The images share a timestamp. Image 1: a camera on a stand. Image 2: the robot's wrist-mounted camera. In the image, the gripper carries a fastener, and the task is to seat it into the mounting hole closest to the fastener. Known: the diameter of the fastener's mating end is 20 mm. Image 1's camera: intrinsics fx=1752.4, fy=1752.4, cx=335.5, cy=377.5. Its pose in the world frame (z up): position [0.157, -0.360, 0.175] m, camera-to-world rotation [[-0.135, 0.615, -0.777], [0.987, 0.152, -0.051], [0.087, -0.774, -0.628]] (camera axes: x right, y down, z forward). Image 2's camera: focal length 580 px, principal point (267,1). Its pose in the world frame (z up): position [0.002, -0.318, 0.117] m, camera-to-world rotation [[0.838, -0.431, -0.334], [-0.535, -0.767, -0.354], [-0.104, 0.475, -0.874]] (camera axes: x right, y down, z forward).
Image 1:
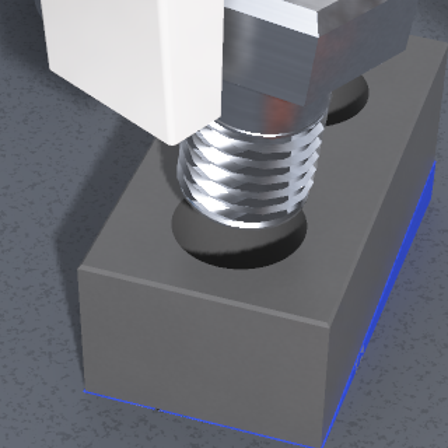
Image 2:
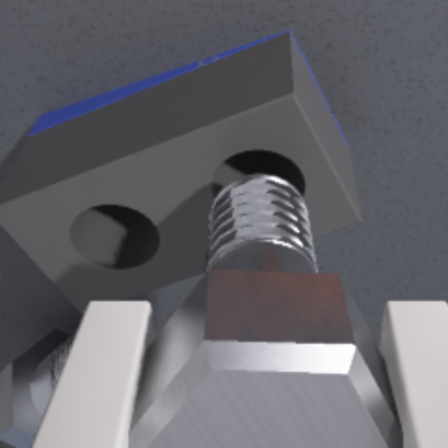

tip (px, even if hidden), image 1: (243,182)
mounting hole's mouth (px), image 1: (239,224)
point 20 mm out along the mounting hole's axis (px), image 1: (241,115)
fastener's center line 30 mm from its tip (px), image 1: (270,29)
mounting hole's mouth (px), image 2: (258,187)
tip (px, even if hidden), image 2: (258,214)
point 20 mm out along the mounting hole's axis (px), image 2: (256,265)
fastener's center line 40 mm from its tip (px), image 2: (267,400)
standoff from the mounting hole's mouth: 9 mm
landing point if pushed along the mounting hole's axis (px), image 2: (259,184)
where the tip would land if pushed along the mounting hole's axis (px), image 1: (242,227)
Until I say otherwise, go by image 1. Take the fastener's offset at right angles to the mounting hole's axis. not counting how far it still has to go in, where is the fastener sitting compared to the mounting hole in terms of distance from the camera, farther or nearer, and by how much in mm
nearer, 1 mm
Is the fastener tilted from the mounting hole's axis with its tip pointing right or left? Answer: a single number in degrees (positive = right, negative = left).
-5.7
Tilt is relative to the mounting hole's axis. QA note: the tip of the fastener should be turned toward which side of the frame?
Right
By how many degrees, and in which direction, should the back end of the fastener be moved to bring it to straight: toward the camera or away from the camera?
8.6°, away from the camera
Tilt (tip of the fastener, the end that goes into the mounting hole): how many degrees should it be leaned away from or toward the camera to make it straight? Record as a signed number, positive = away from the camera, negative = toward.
-8.6°
